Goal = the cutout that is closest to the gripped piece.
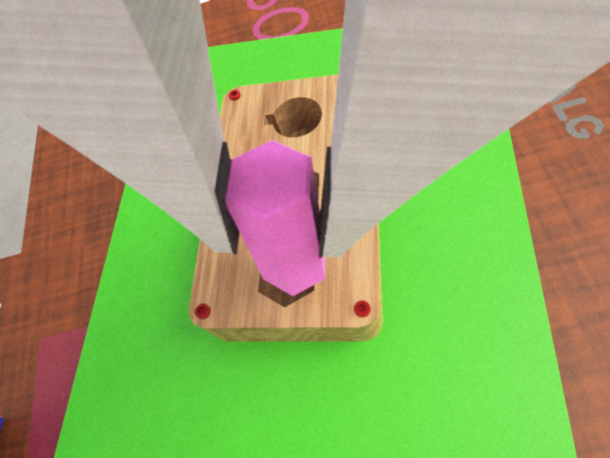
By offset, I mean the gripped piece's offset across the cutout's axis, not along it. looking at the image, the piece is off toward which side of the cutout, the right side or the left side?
the right side

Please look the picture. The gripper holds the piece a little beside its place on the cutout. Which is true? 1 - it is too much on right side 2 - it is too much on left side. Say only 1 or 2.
1

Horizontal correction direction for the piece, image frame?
left

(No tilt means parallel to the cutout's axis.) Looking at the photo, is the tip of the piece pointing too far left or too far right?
It's pointing too far left.

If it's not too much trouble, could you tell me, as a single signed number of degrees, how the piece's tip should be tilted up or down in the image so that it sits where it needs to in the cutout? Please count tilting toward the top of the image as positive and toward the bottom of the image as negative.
+3°

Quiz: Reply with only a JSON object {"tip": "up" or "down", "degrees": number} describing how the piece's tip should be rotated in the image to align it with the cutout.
{"tip": "up", "degrees": 3}
